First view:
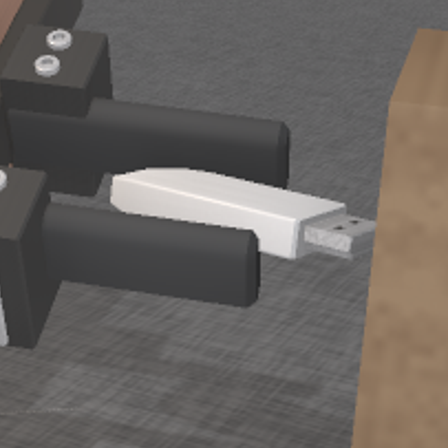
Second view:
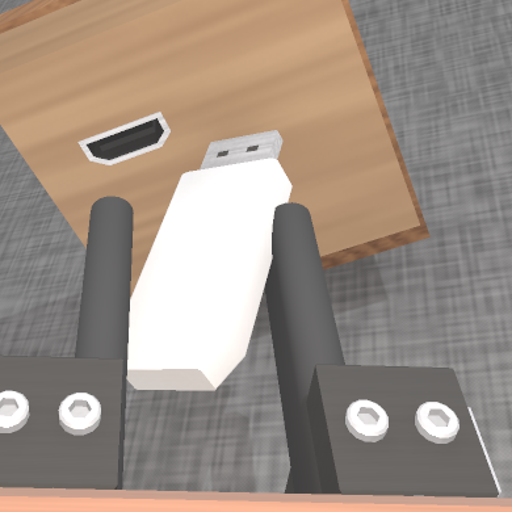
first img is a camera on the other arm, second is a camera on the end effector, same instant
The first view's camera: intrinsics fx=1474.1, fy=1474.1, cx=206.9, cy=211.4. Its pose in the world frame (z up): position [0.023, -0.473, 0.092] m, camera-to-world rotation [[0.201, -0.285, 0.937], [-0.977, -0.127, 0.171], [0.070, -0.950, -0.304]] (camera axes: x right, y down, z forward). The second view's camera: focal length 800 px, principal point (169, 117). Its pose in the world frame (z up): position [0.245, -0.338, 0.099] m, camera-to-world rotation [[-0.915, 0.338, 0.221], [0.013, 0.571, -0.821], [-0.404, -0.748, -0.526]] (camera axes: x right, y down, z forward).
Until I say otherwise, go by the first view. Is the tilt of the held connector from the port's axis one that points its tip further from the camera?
no
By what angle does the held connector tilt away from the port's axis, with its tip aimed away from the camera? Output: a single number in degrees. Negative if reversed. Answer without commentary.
-19.9
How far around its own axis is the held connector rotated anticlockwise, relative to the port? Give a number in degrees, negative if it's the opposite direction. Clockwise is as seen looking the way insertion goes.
4.7
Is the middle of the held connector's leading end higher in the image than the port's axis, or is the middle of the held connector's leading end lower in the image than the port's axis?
lower
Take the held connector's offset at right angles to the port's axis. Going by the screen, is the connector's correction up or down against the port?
The correction is up on the screen.
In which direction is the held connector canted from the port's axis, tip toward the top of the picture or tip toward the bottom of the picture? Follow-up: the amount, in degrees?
5.3° down
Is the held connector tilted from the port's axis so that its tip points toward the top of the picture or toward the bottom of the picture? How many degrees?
5.3° down
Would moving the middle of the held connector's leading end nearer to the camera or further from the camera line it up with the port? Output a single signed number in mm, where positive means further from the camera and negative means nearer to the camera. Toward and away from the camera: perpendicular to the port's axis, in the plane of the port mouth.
17.9
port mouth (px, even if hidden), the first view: (397, 168)
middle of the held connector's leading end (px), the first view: (367, 242)
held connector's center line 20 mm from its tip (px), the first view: (267, 218)
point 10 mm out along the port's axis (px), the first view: (343, 161)
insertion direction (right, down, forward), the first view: [0.98, 0.13, -0.17]
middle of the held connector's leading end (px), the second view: (248, 143)
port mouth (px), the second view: (127, 141)
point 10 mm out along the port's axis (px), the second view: (125, 175)
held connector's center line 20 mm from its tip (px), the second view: (220, 225)
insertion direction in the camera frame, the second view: [-0.01, -0.57, 0.82]
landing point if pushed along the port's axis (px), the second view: (247, 135)
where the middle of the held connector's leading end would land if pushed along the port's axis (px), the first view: (382, 244)
